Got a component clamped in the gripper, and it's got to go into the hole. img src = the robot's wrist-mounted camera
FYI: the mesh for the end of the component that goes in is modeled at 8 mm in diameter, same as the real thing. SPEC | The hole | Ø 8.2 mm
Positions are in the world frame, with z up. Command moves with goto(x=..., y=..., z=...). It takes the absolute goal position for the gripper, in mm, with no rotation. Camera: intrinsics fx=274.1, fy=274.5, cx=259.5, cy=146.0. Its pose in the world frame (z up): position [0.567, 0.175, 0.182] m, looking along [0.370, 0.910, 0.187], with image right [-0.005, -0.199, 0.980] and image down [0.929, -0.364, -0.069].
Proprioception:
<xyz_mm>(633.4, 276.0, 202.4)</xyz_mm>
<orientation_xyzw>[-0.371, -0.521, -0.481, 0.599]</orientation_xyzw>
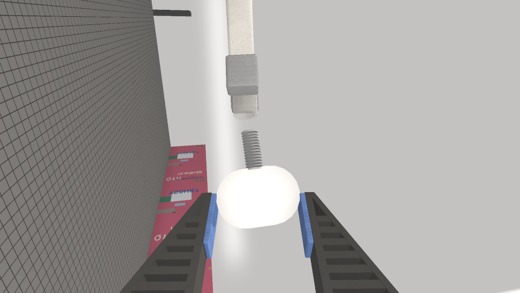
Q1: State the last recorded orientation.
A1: [-0.371, -0.521, -0.481, 0.599]
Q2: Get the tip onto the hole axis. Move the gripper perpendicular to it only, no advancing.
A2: goto(x=633.9, y=276.7, z=201.0)
